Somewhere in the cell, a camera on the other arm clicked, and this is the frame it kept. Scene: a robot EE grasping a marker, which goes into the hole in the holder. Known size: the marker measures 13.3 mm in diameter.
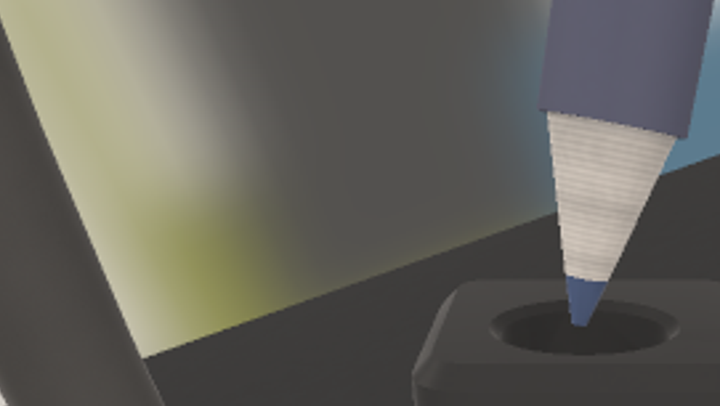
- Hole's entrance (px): [584, 325]
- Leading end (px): [578, 324]
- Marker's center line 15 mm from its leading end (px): [608, 149]
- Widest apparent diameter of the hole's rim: 172 px
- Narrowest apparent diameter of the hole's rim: 50 px
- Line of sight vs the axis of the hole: 73.8 deg
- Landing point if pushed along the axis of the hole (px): [578, 331]
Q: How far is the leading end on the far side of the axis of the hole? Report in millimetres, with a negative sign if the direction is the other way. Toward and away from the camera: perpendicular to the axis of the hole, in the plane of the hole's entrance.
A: -2.1
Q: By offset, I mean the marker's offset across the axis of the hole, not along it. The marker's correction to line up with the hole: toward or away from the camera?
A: Away
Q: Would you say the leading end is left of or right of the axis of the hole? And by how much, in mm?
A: 0.5 mm left
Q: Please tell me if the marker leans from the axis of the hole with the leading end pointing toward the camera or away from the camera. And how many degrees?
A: 8.1 deg toward
